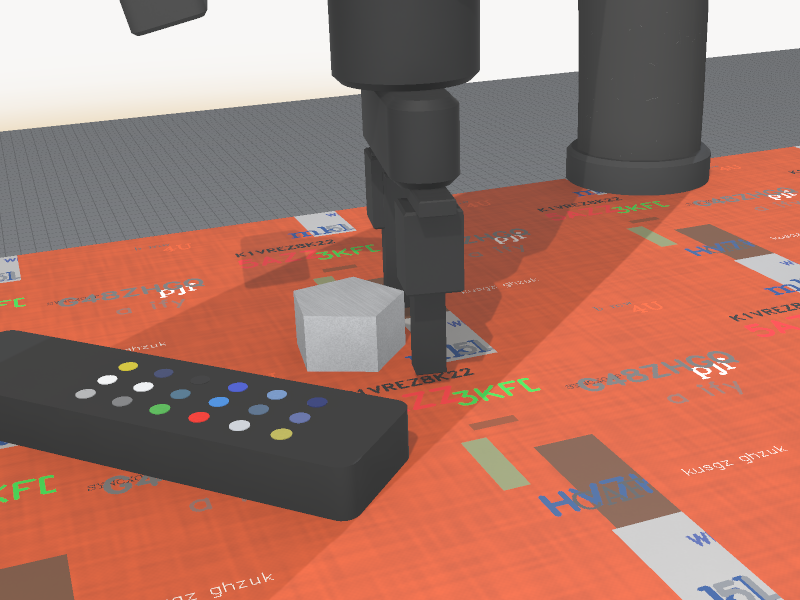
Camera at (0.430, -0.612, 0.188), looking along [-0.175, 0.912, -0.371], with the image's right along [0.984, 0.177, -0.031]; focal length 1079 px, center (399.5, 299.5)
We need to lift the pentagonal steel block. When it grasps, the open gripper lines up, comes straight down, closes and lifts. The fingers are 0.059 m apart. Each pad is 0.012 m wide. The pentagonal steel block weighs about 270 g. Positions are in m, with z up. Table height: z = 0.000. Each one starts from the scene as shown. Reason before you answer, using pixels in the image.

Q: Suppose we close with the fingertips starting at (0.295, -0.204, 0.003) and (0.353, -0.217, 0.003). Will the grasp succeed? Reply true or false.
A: Open fingertips: (273, 335) and (399, 354)
Their height above the table: 0.003 m
Way in: clear.
The fingers overlap it by 0.021 m from their tips.
Width at the pads: 0.043 m
Once gripped, the pads press on it head-on.
Weight: about 270 g
Center of mass: (347, 324), 0.004 m horizontally from the middle of where it's gripped
The pads can hold that.
Answer: true

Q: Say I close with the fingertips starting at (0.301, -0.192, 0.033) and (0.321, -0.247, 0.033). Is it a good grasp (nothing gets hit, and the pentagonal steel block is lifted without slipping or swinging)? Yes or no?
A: Open fingertips: (290, 262) and (301, 313)
Their height above the table: 0.033 m
Way in: clear.
Between the pads: nothing. They close 0.008 m short of it.
Answer: No
